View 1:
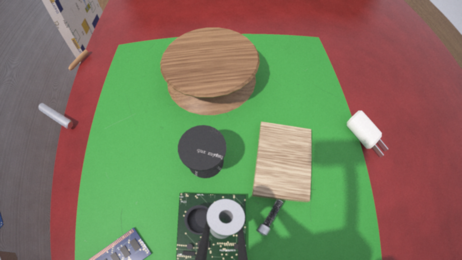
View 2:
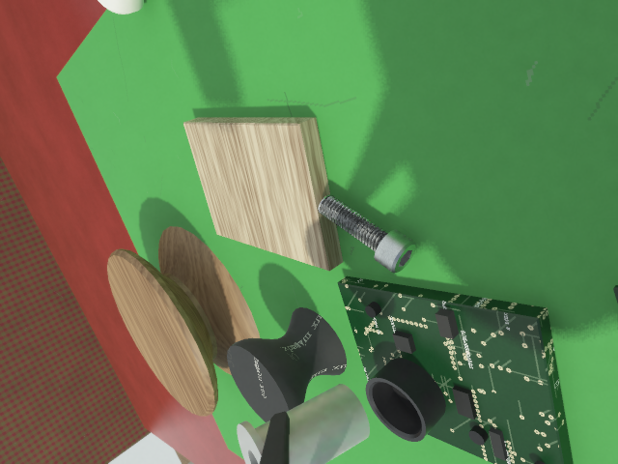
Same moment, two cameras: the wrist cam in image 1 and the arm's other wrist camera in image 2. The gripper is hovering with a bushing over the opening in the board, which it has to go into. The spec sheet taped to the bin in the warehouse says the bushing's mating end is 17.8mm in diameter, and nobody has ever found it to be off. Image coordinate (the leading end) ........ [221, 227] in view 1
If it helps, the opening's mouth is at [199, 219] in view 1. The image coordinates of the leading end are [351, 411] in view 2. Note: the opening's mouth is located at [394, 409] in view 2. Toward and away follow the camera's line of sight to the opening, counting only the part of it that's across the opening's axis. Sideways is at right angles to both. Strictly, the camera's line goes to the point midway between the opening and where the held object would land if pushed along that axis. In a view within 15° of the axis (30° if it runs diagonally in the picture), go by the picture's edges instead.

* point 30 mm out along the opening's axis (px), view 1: [194, 217]
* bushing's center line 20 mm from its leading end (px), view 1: [223, 221]
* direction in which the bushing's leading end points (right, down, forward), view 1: [-0.13, 0.61, 0.78]
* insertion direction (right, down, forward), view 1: [-0.01, 0.46, 0.89]
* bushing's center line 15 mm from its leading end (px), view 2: [311, 434]
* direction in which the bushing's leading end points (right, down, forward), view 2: [0.84, -0.28, 0.45]
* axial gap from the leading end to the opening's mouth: 22.7 mm
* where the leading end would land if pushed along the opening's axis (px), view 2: [396, 369]
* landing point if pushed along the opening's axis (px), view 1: [221, 228]
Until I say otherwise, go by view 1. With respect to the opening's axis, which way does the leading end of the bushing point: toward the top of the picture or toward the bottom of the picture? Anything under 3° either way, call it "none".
down
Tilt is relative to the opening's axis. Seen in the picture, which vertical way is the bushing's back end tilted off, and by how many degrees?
Up, 11°
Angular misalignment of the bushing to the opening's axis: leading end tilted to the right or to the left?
left
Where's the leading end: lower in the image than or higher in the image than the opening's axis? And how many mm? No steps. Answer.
7.0 mm lower
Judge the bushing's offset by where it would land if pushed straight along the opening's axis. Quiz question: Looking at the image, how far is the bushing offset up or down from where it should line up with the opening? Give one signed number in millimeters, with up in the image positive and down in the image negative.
-7.0 mm
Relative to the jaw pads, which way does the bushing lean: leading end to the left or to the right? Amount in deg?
10° left
